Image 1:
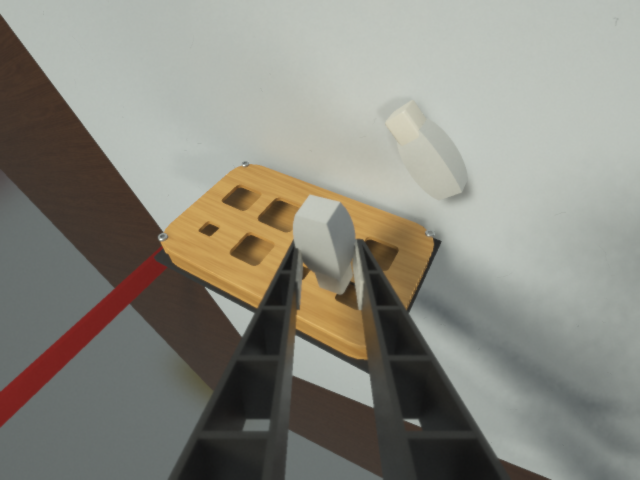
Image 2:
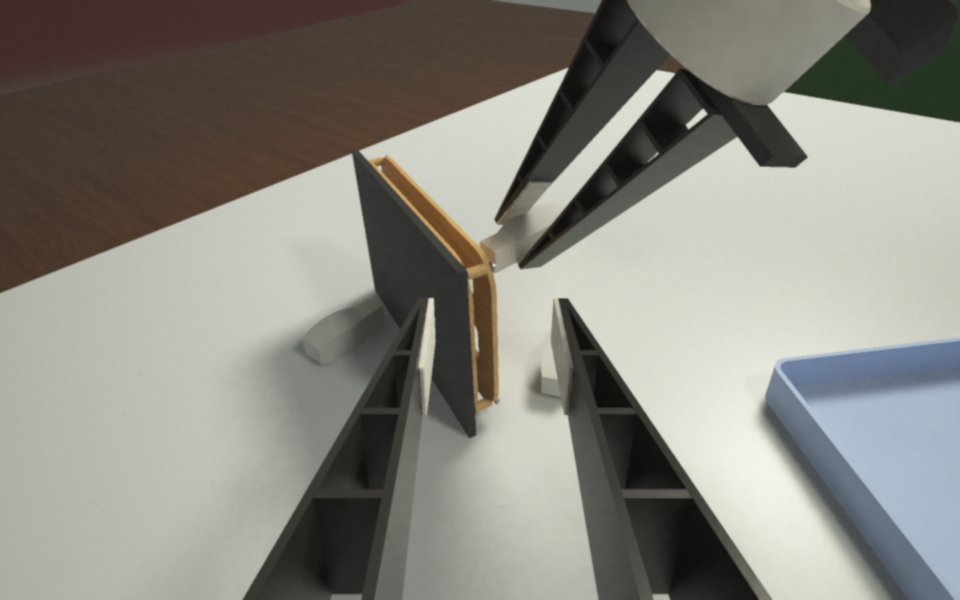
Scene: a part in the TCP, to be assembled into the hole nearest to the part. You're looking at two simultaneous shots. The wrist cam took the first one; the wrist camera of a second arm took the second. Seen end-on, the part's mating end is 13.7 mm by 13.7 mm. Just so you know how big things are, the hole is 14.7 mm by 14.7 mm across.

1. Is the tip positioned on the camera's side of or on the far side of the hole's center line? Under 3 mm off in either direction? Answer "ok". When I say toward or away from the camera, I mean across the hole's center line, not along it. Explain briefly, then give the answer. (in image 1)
Image 1: tip at (335, 280), hole at (352, 294)
Image 2: tip at (488, 257), hole at (471, 279)
Let g be the gap along the axis, d the offset away from image 1's camera, and s the offset to the right in image 1
s ≈ -8.9 mm
In image 1 it looks 5.7 mm out along the axis: 0.55 g + 0.84 d + 0.03 s = 5.7
In image 2 it looks 11.2 mm out along the axis: 0.94 g - 0.29 d + 0.17 s = 11.2
Solving: g = 13.1 mm, d = -1.5 mm
Final answer: ok
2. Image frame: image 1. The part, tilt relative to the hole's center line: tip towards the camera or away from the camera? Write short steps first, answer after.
Tip at (335, 280)
50 mm back along its center line: (318, 210)
If it were straight, that would be at (340, 207)
The difference has a component of 3.1 px towards the camera
At about 1.78 px/mm, that's 3.1 / 1.78 = 1.7 mm
Its back end leans asin(1.7 / 50) = 2° that way, so its tip points away from the camera
Final answer: Away
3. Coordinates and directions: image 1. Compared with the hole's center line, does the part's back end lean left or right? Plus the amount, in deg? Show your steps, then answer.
Tip at (335, 280)
50 mm back along its center line: (318, 210)
If it were straight, that would be at (340, 207)
The difference has a component of 21.6 px left
At about 2.54 px/mm, that's 21.6 / 2.54 = 8.5 mm
Its back end leans asin(8.5 / 50) = 10° that way, so its tip points right
Final answer: Left, 10°
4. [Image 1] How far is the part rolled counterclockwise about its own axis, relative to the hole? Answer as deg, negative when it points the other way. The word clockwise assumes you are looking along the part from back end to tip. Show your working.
Across its tip, its midline runs from (324, 276) to (347, 284)
Matched to the hole, that would run from (324, 276) to (347, 285)
So it's rolled about 1° counterclockwise
Final answer: +1
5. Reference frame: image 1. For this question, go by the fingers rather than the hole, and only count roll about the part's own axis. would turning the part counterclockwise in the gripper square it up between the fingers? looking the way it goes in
yes
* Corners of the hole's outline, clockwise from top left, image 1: (346, 279), (371, 290), (359, 311), (333, 299)
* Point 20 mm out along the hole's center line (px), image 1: (355, 271)
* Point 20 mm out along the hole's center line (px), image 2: (507, 268)
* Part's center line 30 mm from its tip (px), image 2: (535, 233)
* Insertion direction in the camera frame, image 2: [-0.90, 0.29, -0.34]
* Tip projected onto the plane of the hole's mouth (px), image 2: (463, 264)
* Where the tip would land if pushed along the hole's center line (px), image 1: (335, 295)
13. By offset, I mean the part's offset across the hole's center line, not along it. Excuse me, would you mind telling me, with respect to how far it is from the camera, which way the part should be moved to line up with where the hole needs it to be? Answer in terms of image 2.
Nearer the camera
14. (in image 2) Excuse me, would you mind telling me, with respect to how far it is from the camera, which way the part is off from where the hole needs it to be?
Too far from the camera
